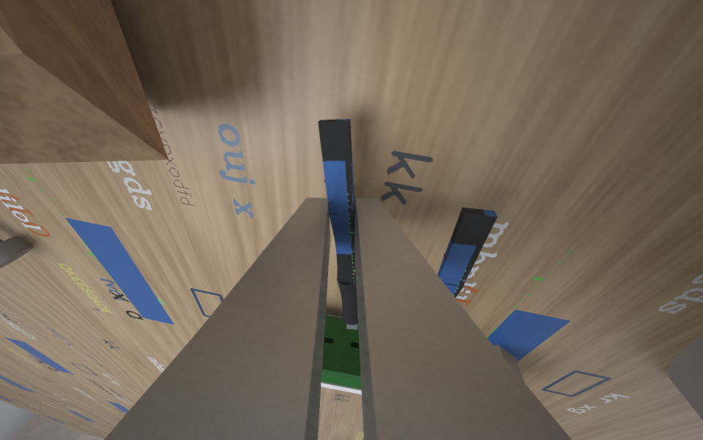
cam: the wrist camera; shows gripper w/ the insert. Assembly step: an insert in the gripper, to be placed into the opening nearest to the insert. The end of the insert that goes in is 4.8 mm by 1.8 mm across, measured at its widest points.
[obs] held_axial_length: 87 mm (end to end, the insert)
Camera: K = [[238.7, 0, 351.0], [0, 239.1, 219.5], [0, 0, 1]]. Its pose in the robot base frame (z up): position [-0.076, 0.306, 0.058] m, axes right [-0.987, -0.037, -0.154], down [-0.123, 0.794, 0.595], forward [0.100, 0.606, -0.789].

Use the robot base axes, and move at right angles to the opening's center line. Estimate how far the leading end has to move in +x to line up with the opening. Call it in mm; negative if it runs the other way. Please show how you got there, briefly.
Move right ≈ 2.5 mm, along [-1.00, -0.01, -0.07]
Move away from the camera ≈ -1.9 mm, along [0.07, 0.00, -1.00]
x: 2.5 × -1.0 + -1.9 × 0.07 = -2.6 mm
Final answer: -2.6
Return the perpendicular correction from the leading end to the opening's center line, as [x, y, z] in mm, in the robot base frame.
[-2.7, 0.0, 1.7]
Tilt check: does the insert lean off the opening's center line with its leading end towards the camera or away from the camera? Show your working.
If it were straight, the insert would be seen about 29° from end-on
It's seen about 34° from end-on
Its back end leans 34 - 29 = 5° away from the camera, so its leading end points towards the camera
Final answer: towards
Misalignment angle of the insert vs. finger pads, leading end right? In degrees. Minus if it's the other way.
5
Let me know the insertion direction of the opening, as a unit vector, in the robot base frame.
[-0.01, 1.00, 0.00]
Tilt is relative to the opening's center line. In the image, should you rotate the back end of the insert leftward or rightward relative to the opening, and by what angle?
Rightward, 5°
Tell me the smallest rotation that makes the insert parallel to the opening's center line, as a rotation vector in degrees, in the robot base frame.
[-5, 0, -6]
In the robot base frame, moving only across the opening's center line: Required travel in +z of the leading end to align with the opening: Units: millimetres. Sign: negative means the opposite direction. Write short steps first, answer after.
Move right ≈ 2.5 mm, along [-1.00, -0.01, -0.07]
Move away from the camera ≈ -1.9 mm, along [0.07, 0.00, -1.00]
z: 2.5 × -0.07 + -1.9 × -1.0 = 1.7 mm
Final answer: 1.7
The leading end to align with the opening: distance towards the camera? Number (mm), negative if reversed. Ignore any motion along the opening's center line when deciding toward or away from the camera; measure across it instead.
1.9
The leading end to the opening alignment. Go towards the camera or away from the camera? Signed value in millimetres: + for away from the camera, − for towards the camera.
-1.9
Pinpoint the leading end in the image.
(352, 327)
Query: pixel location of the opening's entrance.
(356, 344)
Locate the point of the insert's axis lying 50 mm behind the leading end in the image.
(344, 237)
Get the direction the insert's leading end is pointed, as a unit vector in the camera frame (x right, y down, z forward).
[0.06, 0.85, 0.52]
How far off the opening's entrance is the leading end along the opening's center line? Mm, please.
11.7 mm
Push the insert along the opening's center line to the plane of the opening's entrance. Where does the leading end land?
(351, 340)
